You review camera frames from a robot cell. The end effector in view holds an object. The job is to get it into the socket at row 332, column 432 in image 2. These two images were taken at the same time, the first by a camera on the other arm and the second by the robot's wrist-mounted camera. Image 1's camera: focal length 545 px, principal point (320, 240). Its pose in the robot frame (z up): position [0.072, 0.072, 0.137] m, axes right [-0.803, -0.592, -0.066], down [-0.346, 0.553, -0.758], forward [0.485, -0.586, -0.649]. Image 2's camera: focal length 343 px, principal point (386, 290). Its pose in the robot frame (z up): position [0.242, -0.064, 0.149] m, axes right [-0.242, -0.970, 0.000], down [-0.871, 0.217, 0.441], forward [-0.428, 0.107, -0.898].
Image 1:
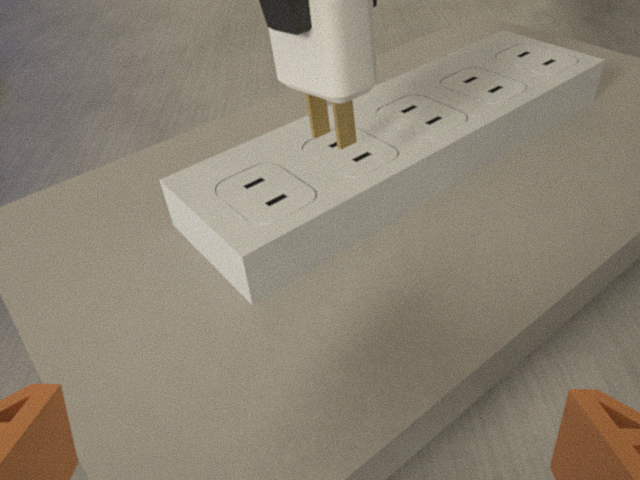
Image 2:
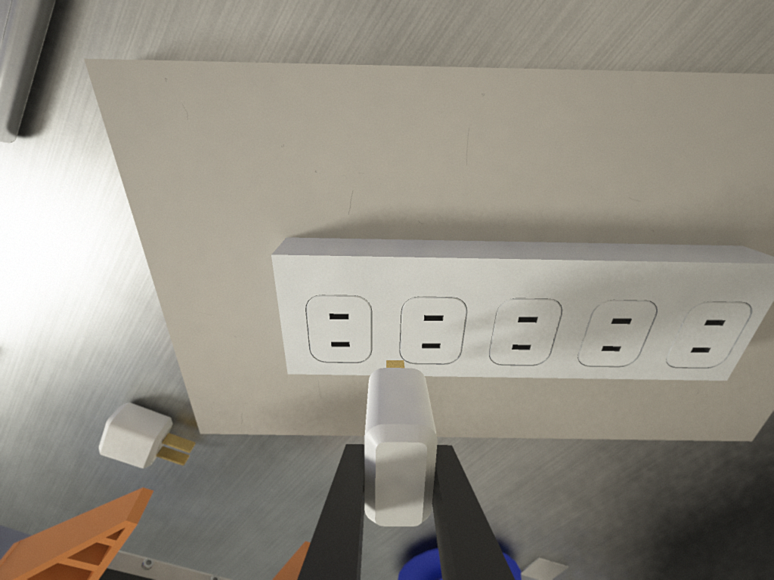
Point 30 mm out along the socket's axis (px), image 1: (346, 66)
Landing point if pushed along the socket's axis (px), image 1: (336, 178)
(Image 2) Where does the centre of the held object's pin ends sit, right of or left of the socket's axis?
Left
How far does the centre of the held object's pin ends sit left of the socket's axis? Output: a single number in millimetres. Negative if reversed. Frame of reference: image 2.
15.9
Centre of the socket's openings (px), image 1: (349, 149)
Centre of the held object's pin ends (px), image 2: (394, 376)
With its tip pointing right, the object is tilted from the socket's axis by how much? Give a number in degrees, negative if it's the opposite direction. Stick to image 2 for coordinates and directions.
-1.3
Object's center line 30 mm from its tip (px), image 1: (321, 41)
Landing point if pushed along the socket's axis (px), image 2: (393, 353)
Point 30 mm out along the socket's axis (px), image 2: (443, 386)
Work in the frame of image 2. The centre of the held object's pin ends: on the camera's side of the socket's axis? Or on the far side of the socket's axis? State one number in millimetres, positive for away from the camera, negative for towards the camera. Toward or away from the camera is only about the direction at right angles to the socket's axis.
8.0
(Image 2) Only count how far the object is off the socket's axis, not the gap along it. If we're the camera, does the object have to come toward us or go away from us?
toward us
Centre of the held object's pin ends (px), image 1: (334, 140)
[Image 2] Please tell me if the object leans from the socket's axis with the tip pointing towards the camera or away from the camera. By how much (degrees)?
Away, 6.7°
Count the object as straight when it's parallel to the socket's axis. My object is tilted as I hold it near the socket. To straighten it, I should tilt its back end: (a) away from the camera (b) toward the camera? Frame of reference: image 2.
a
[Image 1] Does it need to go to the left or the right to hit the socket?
right
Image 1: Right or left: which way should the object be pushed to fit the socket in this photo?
It should be pushed to the right.
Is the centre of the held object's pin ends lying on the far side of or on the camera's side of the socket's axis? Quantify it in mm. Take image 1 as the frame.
Camera's side, 17.1 mm
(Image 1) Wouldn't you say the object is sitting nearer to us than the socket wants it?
Yes
